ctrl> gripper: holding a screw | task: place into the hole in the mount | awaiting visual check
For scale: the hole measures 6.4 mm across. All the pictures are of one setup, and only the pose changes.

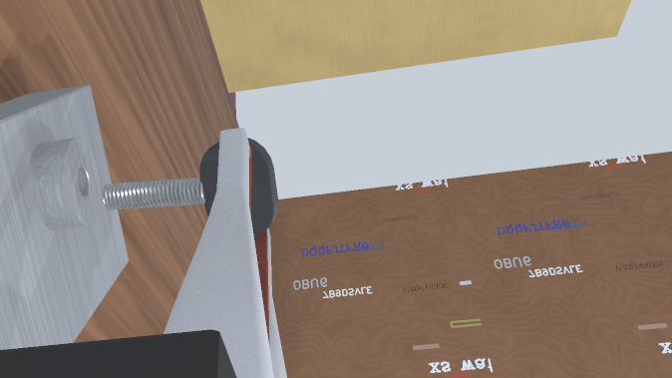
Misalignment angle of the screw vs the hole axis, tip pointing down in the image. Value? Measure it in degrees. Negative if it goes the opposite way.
-3.0
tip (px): [108, 197]

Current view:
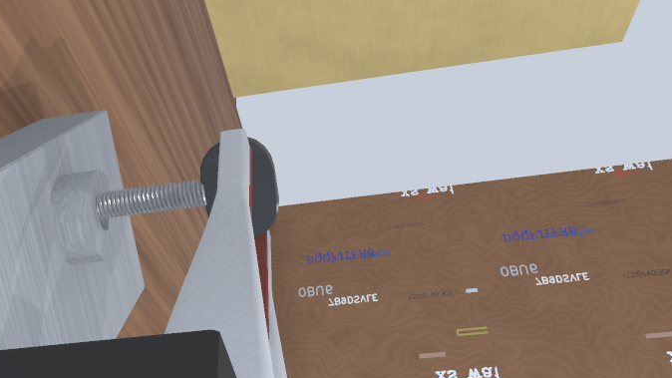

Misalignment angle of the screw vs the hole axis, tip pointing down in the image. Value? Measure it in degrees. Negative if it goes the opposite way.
0.0
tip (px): [100, 205]

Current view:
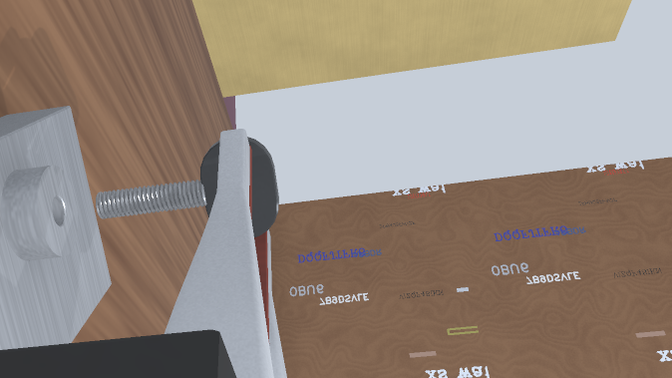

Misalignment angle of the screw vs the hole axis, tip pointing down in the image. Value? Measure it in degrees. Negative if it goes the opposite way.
0.0
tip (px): [100, 205]

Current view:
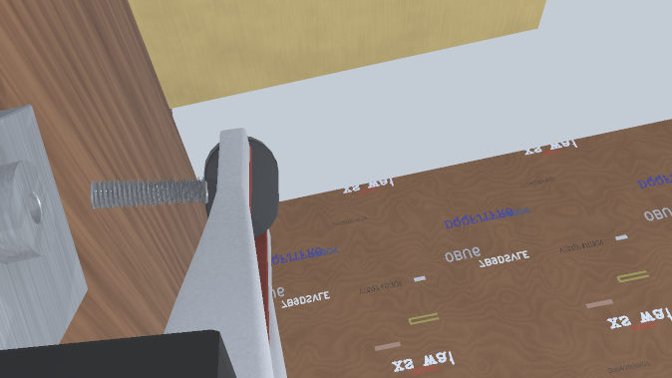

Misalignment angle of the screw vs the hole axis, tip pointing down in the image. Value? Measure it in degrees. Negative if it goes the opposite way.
-9.7
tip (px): [92, 195]

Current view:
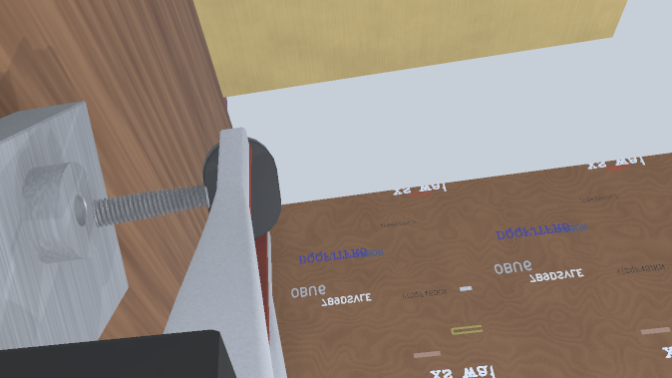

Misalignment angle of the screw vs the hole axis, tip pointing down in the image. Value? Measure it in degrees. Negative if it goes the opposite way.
1.8
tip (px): [95, 213]

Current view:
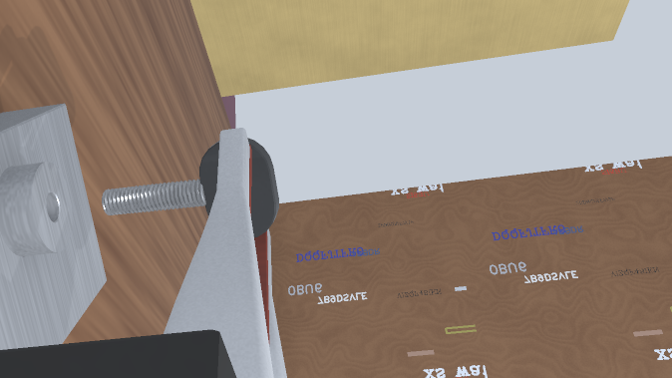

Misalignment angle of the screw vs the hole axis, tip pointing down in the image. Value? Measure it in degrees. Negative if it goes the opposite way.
-1.0
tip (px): [107, 202]

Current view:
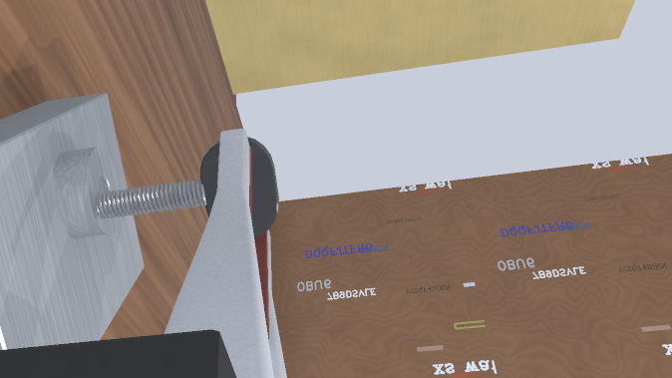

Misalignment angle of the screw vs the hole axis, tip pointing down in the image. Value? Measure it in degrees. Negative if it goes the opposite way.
0.0
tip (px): [100, 205]

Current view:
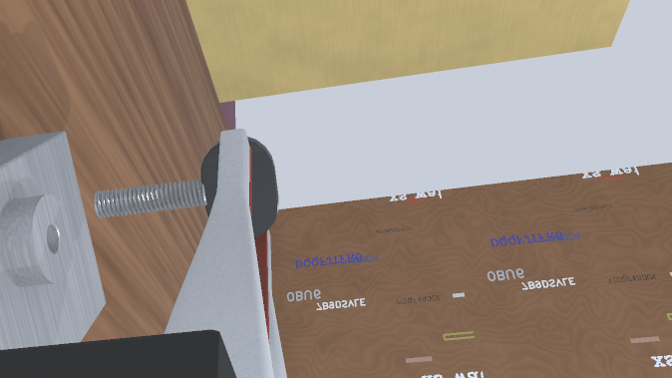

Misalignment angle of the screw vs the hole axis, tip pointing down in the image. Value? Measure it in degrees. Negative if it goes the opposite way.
-0.4
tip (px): [98, 204]
